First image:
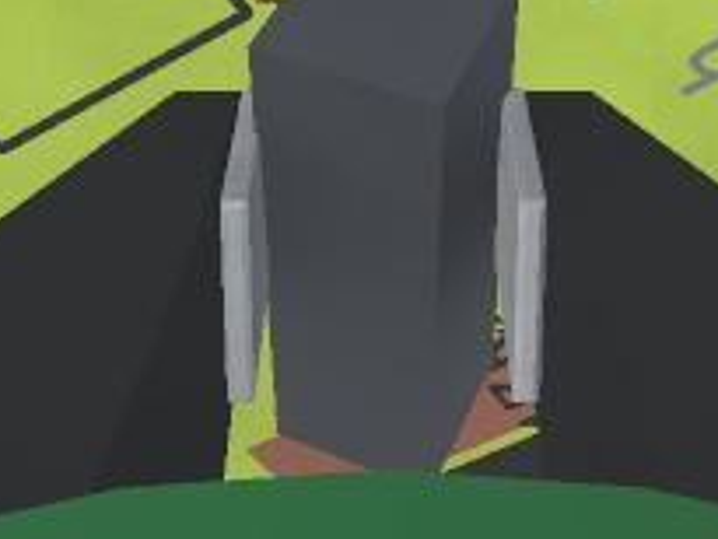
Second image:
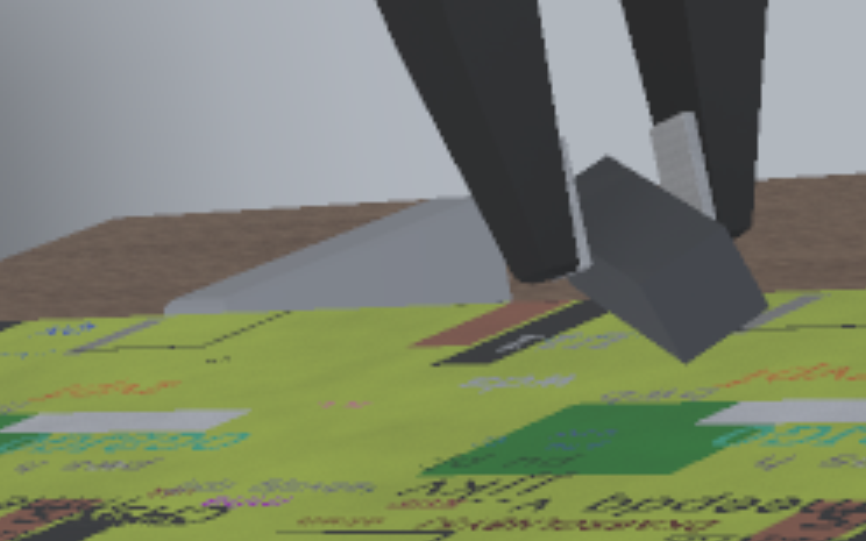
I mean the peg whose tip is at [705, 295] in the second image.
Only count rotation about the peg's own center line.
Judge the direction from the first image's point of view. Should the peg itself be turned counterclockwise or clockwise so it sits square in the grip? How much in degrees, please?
counterclockwise, 24°

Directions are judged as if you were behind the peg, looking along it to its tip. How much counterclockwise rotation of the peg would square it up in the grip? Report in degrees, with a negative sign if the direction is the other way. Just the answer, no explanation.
24

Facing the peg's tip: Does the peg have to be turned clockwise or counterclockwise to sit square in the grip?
clockwise

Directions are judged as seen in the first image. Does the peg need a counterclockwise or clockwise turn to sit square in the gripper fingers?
counterclockwise
